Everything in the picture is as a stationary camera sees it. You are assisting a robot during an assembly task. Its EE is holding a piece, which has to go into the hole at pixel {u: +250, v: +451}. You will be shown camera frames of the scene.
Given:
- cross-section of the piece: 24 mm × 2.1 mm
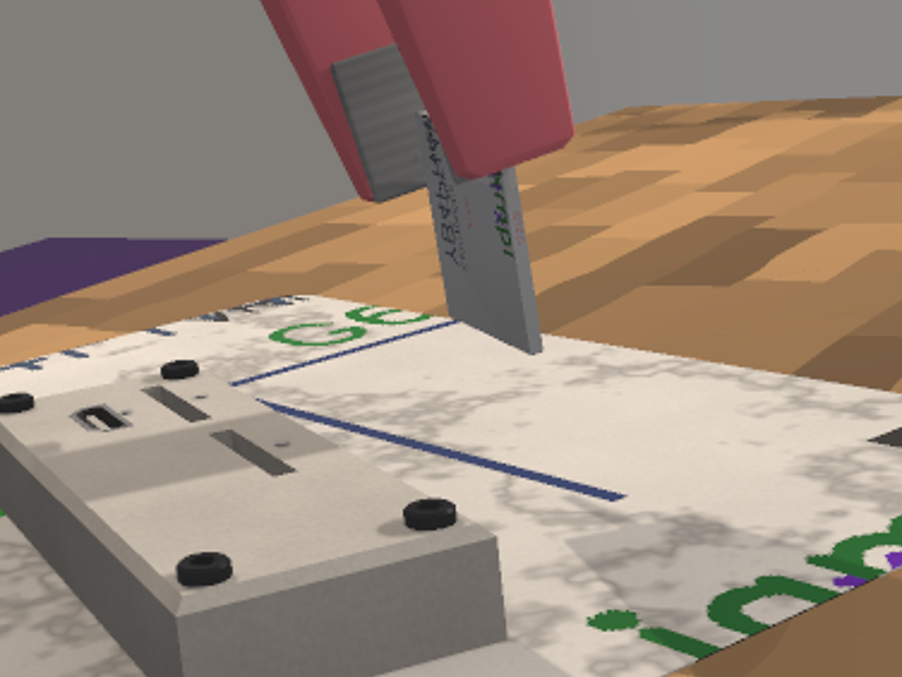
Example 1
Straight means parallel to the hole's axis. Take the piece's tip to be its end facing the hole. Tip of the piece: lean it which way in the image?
Left
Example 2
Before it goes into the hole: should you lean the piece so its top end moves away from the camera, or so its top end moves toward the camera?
away
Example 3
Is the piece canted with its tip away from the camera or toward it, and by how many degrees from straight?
Tip away from the camera, 6°
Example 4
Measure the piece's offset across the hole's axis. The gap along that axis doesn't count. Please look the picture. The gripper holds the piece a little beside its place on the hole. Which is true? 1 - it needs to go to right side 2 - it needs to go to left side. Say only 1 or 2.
2
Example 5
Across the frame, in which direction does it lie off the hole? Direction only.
right
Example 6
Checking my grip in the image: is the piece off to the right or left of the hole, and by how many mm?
Right, 36 mm
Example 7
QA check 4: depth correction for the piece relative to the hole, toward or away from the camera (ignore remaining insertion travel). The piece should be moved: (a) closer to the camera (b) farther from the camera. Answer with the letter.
a
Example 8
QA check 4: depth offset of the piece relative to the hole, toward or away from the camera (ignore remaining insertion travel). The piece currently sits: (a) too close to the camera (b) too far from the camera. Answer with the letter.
b
